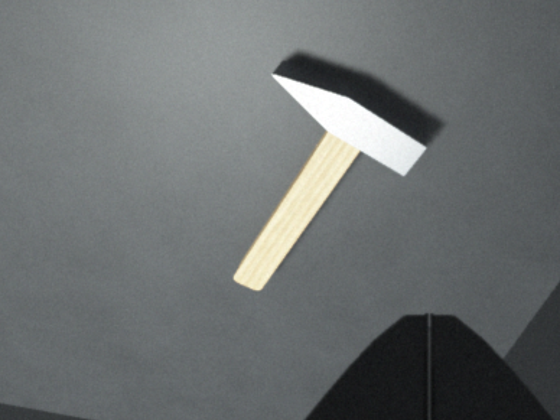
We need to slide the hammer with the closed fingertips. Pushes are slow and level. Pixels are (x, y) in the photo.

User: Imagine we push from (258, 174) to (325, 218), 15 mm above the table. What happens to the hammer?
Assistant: It slides, and turns counterclockwise by about 25° (seen from above).
